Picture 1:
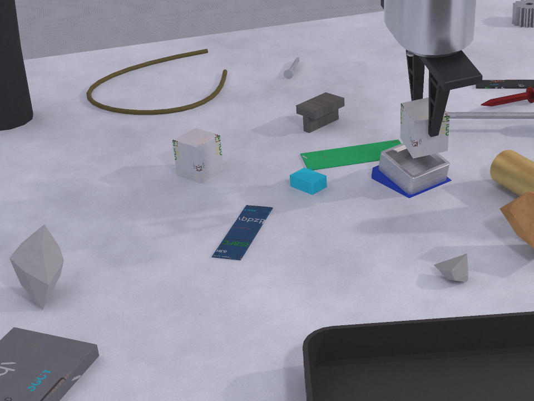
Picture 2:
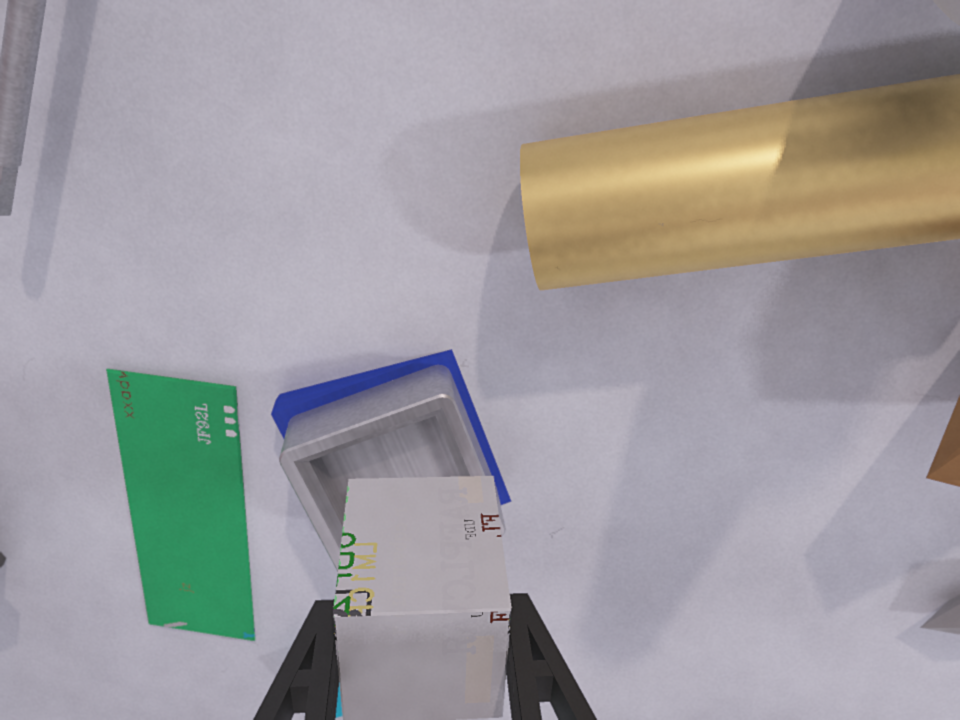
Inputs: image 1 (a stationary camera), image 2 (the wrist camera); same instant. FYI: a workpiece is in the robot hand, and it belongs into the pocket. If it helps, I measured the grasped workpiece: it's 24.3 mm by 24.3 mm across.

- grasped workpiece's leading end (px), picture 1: (423, 144)
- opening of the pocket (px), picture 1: (415, 157)
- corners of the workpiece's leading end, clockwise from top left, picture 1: (400, 138), (434, 131), (447, 151), (413, 158)
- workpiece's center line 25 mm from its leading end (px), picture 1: (424, 114)
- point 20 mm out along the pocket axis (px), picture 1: (420, 133)
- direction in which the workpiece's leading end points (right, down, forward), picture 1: [0.08, 0.77, 0.64]
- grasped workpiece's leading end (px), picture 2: (421, 529)
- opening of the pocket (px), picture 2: (396, 497)
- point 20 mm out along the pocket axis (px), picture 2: (397, 562)
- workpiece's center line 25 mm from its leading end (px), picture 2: (423, 647)
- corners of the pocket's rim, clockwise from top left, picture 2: (307, 466), (435, 420), (480, 526), (360, 568)
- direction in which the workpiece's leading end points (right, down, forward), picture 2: [-0.07, -0.51, 0.86]
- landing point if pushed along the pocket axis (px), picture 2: (419, 487)
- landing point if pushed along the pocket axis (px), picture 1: (420, 161)
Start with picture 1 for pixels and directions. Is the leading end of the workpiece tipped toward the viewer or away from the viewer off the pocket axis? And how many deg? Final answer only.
away, 2.3 degrees
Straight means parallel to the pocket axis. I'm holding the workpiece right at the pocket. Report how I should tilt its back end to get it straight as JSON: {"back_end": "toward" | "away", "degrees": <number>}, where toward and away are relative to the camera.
{"back_end": "away", "degrees": 2.3}
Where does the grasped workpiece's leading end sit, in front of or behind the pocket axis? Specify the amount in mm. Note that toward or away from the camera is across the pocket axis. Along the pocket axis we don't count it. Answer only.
in front, 3.0 mm
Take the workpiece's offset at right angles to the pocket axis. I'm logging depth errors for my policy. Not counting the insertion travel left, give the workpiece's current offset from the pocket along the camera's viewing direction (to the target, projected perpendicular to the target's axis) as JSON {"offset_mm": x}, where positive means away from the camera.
{"offset_mm": -3.0}
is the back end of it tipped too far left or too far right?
left
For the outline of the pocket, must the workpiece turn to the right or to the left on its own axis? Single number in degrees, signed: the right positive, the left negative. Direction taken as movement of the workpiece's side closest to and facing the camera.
20.2
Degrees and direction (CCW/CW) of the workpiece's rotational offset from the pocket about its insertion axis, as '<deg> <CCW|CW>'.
20.2 CW
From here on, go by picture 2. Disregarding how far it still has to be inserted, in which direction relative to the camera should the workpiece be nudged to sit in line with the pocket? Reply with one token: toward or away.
away
